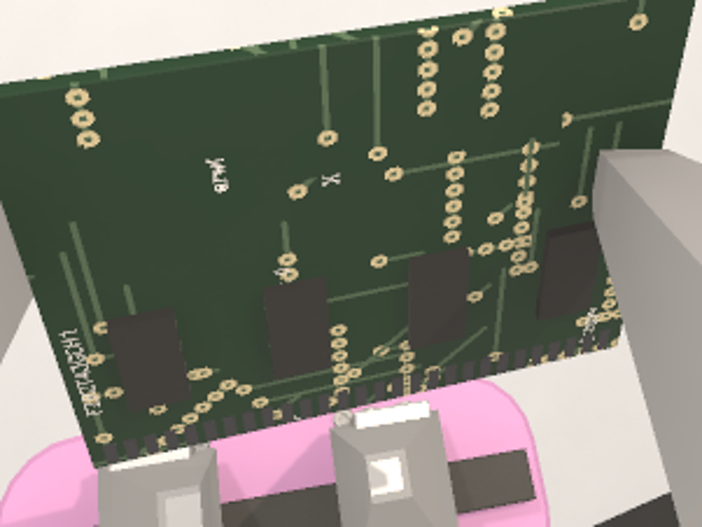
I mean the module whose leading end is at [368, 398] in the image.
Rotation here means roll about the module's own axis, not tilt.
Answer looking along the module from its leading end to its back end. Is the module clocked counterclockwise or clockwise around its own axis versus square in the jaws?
clockwise
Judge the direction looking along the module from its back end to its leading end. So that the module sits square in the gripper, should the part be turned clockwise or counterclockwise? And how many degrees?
clockwise, 14°
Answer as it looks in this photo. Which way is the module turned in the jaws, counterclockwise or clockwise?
counterclockwise
